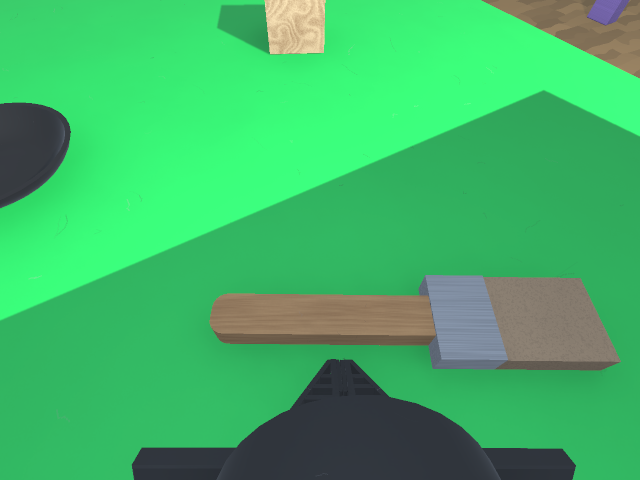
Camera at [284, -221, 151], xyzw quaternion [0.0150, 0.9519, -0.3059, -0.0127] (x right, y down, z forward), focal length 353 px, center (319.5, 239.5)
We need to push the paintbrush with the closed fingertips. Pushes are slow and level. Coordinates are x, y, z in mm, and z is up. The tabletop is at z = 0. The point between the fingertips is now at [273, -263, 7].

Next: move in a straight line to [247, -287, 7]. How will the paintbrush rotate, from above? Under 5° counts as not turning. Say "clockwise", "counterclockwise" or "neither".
clockwise

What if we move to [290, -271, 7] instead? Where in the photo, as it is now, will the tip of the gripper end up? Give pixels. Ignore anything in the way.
[296, 344]
